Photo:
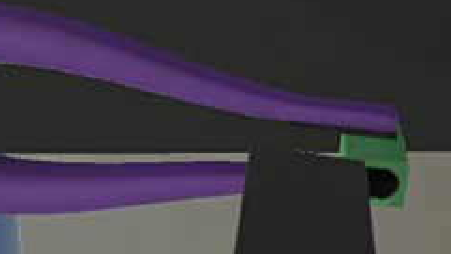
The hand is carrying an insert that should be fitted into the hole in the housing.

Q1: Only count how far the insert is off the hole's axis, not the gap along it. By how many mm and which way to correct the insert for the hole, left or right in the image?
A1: 12 mm right
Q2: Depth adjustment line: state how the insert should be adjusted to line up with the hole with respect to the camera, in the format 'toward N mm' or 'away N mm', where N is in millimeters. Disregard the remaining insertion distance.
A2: away 7 mm
